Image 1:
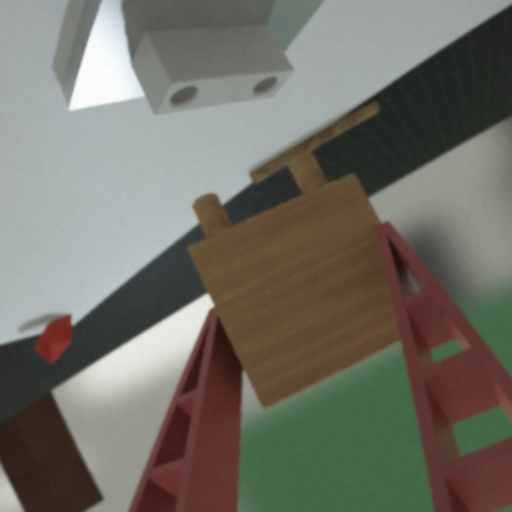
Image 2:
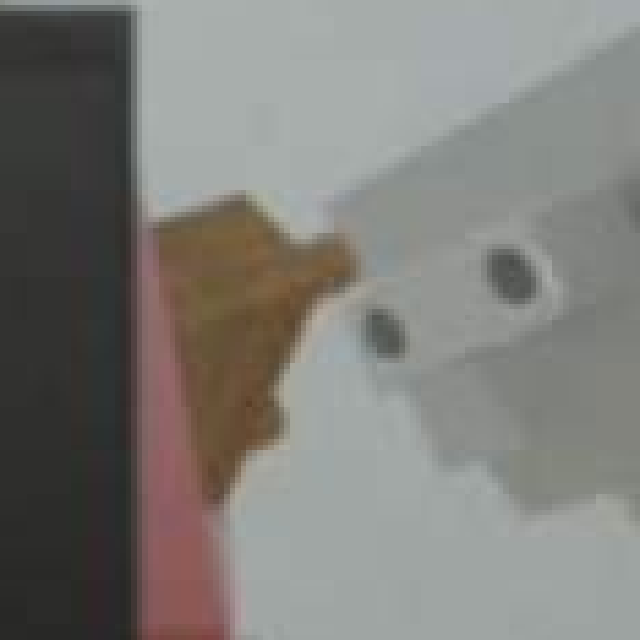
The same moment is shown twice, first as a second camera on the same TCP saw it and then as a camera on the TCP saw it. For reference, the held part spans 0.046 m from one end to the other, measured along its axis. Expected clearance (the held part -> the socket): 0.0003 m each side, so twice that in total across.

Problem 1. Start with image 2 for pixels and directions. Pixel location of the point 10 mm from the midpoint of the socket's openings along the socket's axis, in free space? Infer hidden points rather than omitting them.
(378, 337)

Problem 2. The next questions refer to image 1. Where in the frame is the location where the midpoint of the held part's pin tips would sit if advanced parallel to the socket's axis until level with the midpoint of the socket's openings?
(210, 99)

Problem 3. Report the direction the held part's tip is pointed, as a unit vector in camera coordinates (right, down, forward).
[-0.44, -0.89, 0.11]

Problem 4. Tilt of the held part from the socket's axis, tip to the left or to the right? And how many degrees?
1° right

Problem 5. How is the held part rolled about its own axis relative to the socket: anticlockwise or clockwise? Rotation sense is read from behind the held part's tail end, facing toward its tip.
Anticlockwise

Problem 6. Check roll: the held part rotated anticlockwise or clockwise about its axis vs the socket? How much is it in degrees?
29° anticlockwise

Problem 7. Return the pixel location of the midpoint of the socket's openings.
(227, 90)

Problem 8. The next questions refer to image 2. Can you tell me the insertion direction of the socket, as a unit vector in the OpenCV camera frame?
[0.78, -0.34, 0.53]

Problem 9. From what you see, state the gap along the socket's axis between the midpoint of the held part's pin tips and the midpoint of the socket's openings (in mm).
21.9

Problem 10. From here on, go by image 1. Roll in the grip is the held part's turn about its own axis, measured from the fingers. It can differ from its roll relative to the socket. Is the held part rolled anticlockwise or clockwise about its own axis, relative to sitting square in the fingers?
Clockwise

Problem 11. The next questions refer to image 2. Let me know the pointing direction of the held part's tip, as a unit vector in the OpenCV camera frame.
[0.77, -0.33, 0.55]

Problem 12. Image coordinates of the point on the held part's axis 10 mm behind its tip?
(230, 370)

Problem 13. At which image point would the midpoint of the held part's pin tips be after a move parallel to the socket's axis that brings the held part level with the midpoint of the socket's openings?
(453, 278)

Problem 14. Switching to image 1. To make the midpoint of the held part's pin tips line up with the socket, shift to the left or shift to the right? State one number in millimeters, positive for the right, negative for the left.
4.5

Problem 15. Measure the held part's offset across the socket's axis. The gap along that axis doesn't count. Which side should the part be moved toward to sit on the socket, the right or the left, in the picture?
right

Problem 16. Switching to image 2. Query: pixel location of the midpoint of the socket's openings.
(443, 310)

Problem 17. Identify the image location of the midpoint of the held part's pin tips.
(303, 339)

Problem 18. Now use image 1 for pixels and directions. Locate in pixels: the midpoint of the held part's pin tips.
(251, 177)

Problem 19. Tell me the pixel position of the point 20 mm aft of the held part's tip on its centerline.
(291, 257)

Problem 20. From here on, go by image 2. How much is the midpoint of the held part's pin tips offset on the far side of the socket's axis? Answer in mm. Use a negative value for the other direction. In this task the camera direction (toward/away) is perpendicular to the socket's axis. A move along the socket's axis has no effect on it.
-3.5

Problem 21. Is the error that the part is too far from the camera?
No
